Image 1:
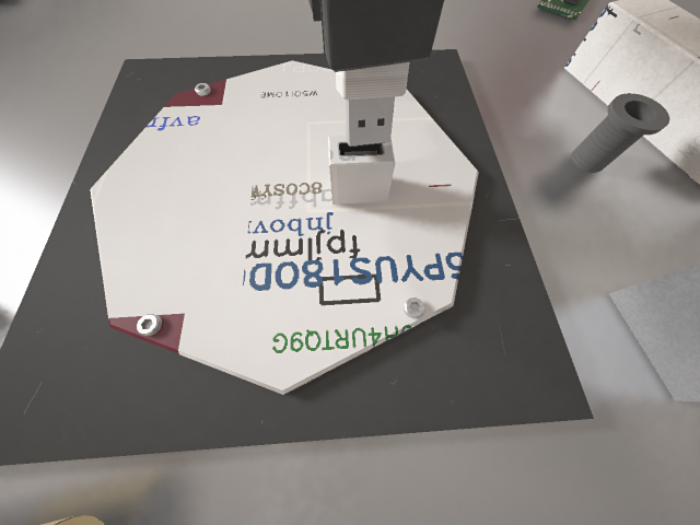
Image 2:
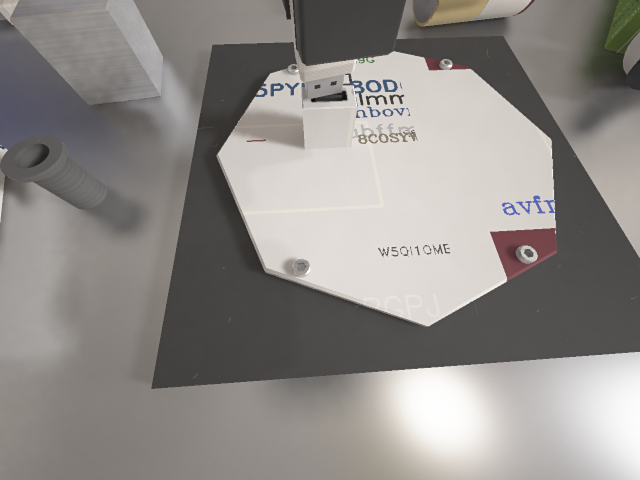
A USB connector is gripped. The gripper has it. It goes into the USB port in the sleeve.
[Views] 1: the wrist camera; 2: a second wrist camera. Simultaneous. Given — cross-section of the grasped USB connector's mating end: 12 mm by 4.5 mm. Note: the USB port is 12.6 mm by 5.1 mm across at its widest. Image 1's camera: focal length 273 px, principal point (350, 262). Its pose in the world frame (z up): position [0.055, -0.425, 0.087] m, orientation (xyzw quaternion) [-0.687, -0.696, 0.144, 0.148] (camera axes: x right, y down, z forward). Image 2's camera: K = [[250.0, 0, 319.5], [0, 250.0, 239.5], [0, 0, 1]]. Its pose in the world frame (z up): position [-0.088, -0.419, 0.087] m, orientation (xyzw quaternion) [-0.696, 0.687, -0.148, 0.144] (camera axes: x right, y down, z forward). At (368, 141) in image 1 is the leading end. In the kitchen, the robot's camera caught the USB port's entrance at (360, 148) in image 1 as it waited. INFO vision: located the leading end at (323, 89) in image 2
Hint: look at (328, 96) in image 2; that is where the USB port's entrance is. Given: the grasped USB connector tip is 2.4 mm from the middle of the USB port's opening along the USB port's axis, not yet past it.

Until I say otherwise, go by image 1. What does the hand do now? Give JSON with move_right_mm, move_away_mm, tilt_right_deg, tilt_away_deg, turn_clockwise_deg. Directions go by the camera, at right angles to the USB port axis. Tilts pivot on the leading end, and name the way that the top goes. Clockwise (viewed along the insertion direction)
{"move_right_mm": -1.9, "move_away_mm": -0.3, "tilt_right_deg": 2, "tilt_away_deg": -21, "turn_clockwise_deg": 9}
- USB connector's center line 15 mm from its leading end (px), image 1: (370, 79)
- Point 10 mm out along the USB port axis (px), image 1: (362, 118)
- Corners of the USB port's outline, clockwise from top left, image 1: (338, 143), (381, 141), (383, 154), (339, 156)
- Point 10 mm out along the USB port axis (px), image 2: (330, 66)
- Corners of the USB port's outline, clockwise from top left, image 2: (310, 92), (345, 90), (347, 100), (311, 102)
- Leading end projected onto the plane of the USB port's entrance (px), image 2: (323, 96)
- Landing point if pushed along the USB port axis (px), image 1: (367, 148)
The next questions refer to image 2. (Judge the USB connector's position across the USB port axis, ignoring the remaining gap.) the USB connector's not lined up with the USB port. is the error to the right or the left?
to the left
